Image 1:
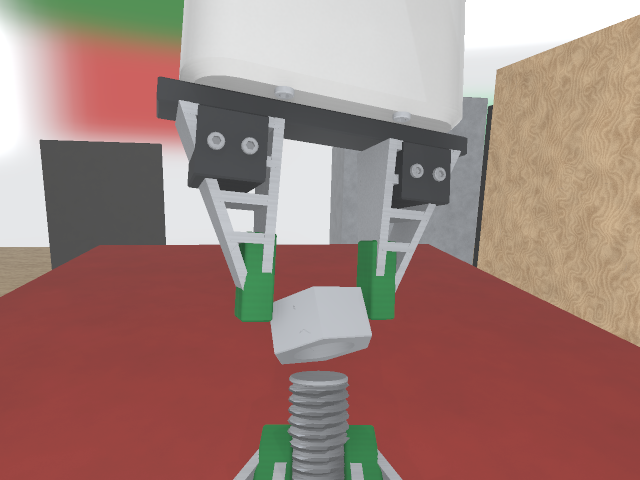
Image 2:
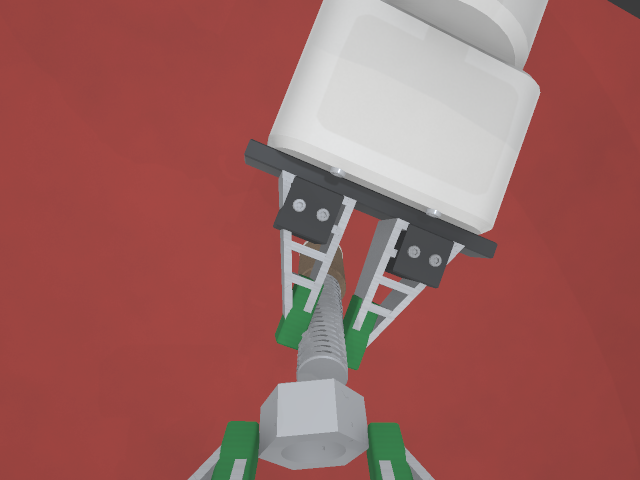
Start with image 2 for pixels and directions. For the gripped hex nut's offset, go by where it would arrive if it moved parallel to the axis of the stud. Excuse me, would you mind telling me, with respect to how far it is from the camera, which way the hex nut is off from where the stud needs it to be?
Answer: Too far from the camera

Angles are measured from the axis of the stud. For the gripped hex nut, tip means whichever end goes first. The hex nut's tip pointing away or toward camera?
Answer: toward

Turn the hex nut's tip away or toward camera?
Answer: away

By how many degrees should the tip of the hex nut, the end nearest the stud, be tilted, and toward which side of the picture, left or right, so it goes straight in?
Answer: 3° to the right

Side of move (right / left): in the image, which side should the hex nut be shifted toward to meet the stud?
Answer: Right

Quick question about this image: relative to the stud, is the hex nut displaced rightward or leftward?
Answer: It's displaced leftward.

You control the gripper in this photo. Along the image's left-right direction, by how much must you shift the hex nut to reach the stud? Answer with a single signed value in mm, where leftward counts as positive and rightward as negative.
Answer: -3.0 mm
